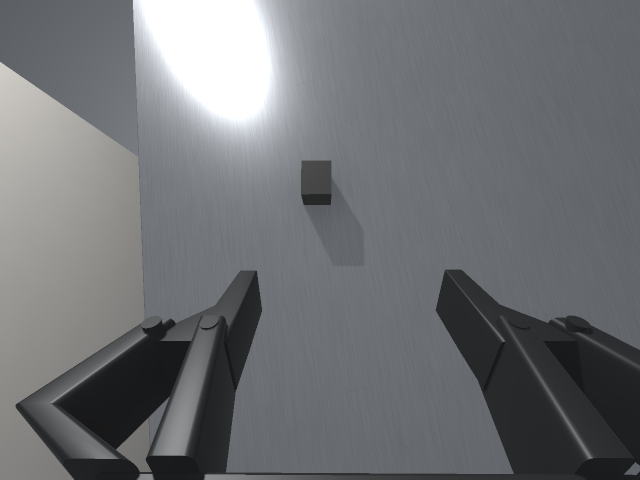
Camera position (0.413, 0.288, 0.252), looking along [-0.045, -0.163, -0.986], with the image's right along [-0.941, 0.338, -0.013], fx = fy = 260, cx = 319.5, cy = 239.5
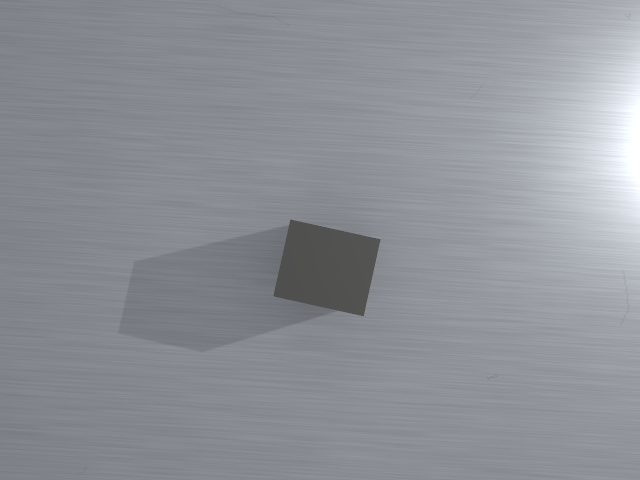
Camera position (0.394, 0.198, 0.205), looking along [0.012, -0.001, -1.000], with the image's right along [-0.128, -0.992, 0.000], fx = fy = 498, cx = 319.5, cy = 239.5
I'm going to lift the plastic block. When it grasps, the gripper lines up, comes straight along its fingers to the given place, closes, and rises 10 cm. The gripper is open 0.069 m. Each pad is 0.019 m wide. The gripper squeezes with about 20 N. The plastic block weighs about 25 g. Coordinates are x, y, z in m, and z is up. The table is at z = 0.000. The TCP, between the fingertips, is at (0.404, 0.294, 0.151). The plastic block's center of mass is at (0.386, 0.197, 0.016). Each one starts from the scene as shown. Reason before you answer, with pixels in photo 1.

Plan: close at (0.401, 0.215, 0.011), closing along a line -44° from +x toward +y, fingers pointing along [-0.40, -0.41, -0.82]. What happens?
Open fingertips: (276, 193) and (341, 222)
Their height above the table: 0.011 m
Way in: clear.
The fingers overlap it by 0.008 m from their tips.
They meet a corner or a slope.
That's too steep for friction to hold.
Answer: It slips out as the fingers close.

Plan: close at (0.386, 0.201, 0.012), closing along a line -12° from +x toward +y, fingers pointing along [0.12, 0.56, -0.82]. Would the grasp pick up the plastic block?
Open fingertips: (283, 193) and (354, 184)
Their height above the table: 0.012 m
Way in: clear.
The fingers overlap it by 0.029 m from their tips.
Width at the pads: 0.029 m
Once gripped, the pads press on it head-on.
Weight: about 25 g
Center of mass: (316, 183)
The pads can hold that.
Answer: Yes

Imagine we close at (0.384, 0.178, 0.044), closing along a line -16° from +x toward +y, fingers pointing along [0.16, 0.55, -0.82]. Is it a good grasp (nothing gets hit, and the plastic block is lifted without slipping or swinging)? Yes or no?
Open fingertips: (271, 153) and (351, 147)
Their height above the table: 0.044 m
Way in: clear.
Between the pads: nothing. They close 0.011 m short of it.
Answer: No
